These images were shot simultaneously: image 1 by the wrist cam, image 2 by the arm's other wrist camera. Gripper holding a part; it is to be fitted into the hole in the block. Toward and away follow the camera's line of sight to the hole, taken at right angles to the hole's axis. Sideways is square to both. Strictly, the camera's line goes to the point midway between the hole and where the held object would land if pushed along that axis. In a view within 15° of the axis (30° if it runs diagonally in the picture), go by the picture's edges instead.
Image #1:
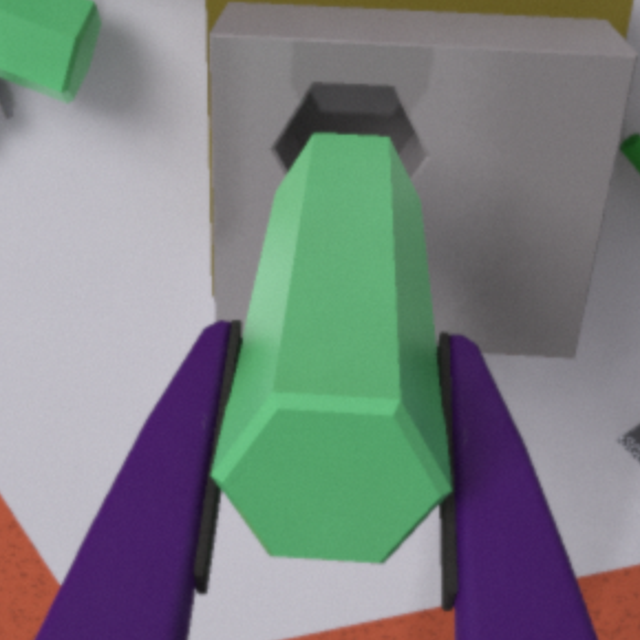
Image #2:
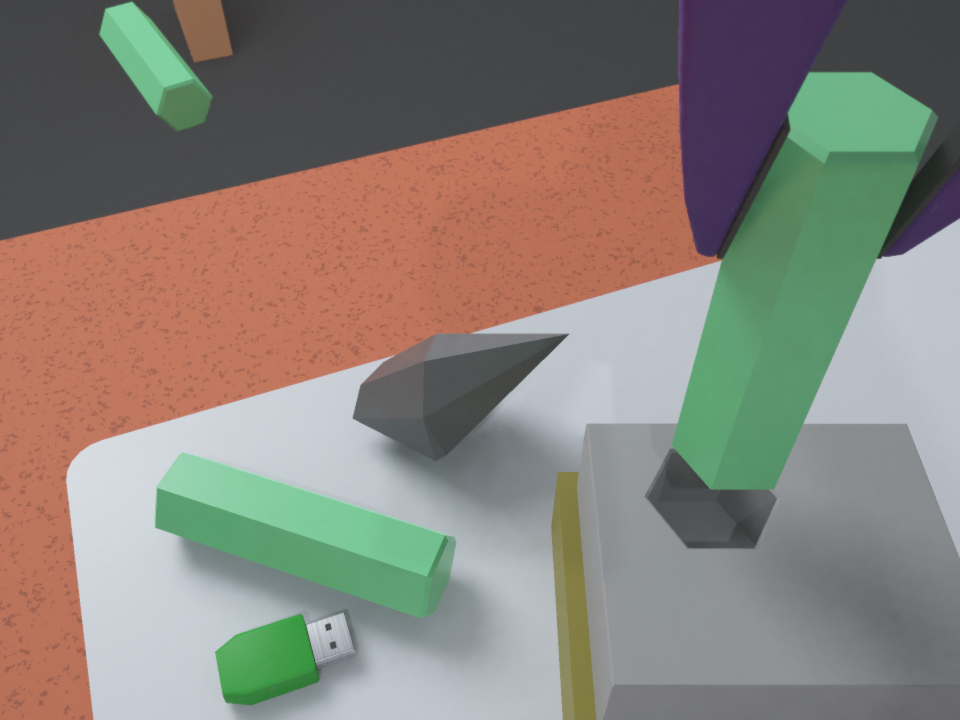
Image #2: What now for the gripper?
It's lined up and straight, so push it straight in.
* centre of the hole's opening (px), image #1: (350, 153)
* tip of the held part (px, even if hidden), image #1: (348, 193)
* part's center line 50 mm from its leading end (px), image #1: (340, 329)
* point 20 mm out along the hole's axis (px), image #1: (348, 190)
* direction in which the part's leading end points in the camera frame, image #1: [0.06, -0.52, 0.85]
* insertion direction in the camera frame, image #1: [0.06, -0.52, 0.85]
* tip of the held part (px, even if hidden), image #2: (731, 448)
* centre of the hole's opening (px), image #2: (712, 496)
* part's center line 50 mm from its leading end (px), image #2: (790, 281)
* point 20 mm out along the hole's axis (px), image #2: (730, 446)
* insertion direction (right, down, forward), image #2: [0.00, 0.66, 0.75]
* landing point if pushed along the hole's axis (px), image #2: (713, 498)
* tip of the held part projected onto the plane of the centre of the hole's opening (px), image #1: (350, 155)
